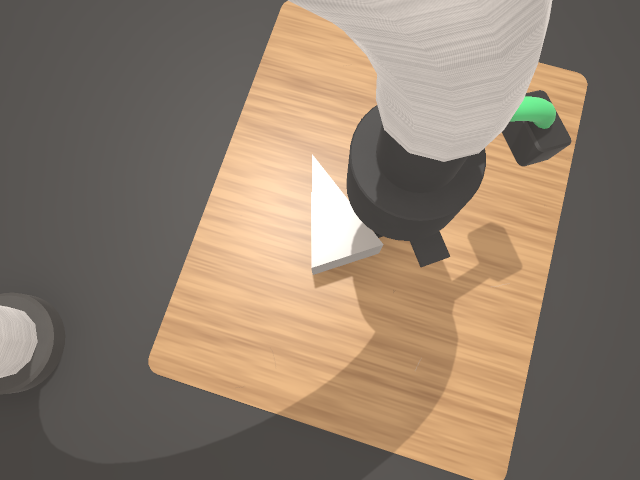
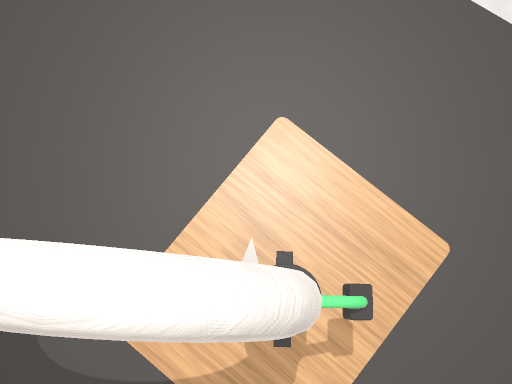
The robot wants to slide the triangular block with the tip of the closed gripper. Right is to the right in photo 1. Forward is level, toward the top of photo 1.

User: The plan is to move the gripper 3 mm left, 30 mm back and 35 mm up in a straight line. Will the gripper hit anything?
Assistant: Yes
